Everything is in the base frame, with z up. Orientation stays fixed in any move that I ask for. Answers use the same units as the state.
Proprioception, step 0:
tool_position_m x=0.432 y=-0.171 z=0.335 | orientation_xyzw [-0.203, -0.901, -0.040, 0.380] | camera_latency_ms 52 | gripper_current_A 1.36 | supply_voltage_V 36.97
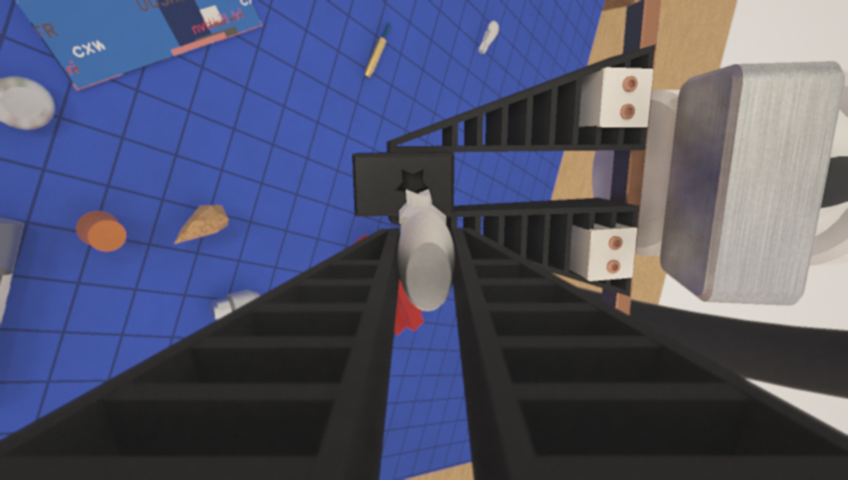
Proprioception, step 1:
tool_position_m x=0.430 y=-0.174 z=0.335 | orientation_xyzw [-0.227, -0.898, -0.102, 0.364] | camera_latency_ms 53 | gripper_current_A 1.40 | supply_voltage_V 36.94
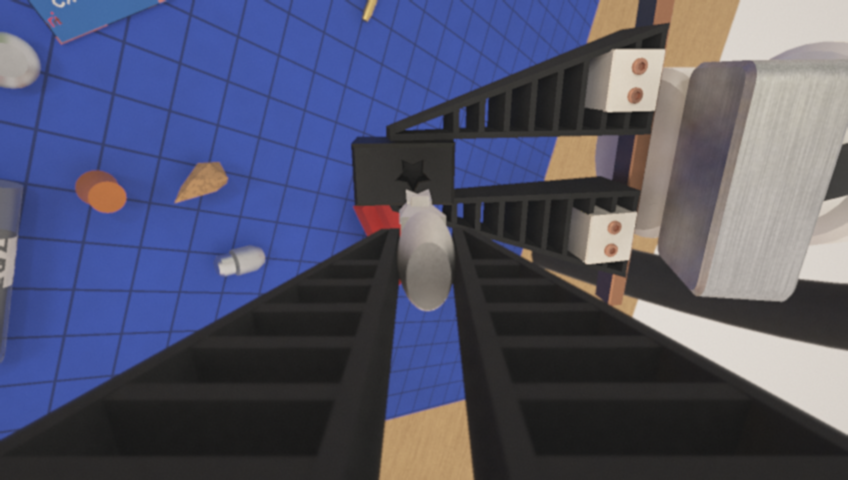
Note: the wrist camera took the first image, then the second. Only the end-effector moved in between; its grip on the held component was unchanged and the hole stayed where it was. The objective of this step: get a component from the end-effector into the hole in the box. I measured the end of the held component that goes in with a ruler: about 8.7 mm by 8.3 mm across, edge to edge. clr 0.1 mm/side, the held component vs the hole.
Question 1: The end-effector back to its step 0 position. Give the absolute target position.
x=0.432 y=-0.171 z=0.335
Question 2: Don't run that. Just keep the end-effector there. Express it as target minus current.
x=0.000 y=0.000 z=0.000
